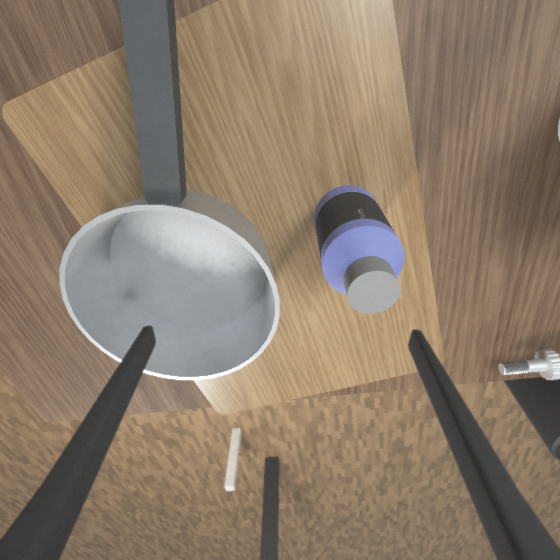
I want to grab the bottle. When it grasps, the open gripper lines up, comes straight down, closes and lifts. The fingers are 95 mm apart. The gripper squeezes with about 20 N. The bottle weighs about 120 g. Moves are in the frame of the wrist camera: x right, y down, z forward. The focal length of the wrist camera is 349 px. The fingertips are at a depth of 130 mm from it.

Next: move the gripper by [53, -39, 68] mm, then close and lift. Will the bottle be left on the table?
Yes.

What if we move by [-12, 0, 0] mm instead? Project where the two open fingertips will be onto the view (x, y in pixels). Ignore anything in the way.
[121, 333] and [376, 337]
